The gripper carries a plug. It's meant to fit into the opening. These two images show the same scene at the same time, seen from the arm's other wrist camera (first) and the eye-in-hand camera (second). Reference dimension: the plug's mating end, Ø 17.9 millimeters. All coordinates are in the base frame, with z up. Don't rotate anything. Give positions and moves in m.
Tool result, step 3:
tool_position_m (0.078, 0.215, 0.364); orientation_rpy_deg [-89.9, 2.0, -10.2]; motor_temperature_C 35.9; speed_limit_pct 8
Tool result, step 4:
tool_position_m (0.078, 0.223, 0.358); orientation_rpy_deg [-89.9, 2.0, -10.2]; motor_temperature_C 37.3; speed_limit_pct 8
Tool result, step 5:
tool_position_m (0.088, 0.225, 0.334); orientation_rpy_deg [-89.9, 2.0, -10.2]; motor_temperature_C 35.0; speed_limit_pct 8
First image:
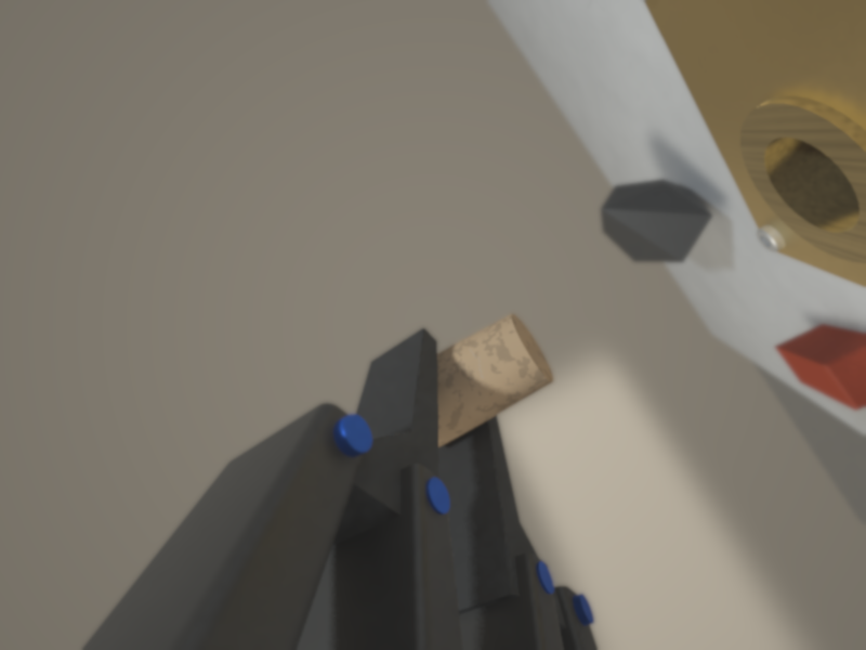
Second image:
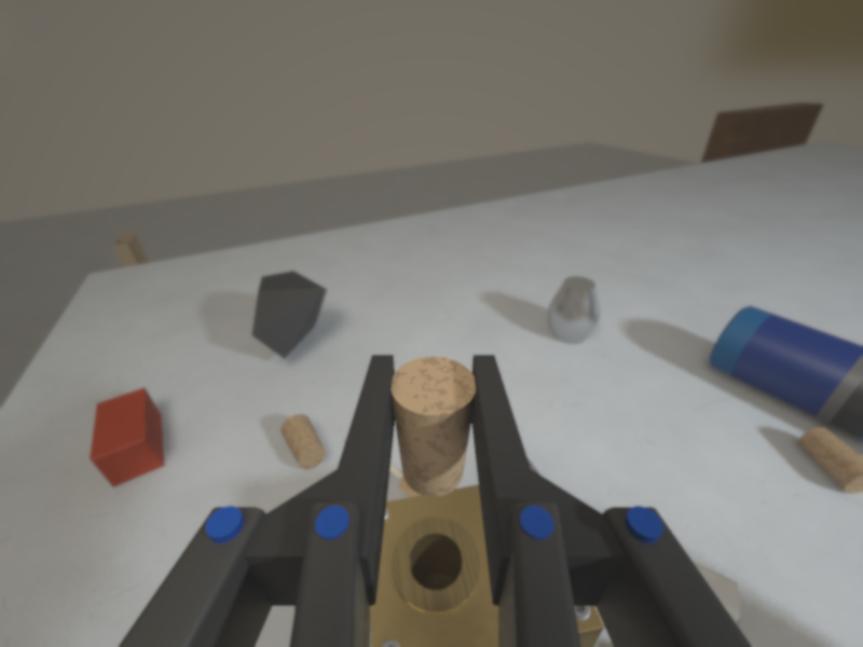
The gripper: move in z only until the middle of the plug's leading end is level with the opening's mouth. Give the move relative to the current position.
(0.000, 0.000, -0.051)
